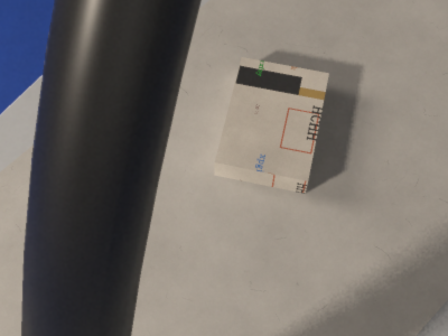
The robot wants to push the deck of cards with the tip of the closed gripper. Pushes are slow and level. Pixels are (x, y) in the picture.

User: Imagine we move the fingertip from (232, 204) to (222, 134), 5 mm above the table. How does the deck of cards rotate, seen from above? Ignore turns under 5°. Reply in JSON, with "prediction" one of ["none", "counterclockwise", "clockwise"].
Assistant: {"prediction": "clockwise"}
